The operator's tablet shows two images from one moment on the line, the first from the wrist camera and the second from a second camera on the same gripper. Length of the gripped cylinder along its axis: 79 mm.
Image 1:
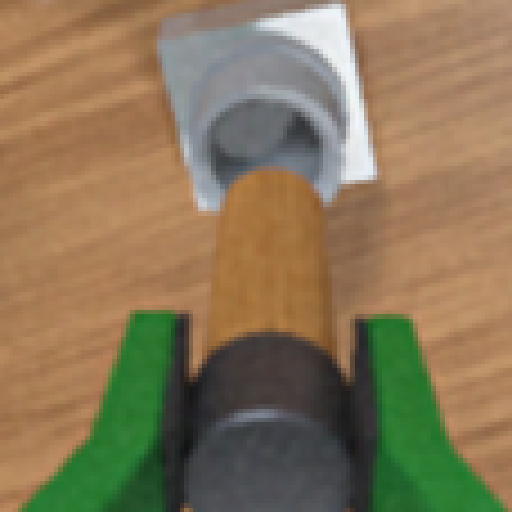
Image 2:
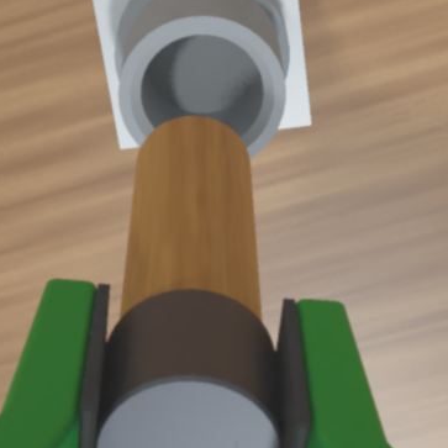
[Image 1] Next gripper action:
It's lined up and straight, so guide it straight in.

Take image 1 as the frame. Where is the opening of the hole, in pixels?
(266, 160)

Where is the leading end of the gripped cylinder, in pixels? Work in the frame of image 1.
(272, 212)

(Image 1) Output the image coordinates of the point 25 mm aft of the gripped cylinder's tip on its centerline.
(271, 278)

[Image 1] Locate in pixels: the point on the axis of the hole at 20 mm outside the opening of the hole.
(265, 202)

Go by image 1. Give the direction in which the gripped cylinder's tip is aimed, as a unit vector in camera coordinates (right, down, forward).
[0.01, -0.46, 0.89]

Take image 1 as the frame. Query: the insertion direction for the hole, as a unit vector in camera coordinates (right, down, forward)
[0.01, -0.47, 0.88]

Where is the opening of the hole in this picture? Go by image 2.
(202, 97)

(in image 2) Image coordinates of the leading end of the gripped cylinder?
(193, 163)

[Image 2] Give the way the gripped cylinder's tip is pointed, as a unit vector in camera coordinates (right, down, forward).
[0.01, -0.47, 0.88]

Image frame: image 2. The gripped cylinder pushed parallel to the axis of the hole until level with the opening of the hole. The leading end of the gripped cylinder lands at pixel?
(194, 103)

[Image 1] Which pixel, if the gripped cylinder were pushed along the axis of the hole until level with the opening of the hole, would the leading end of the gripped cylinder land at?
(273, 154)
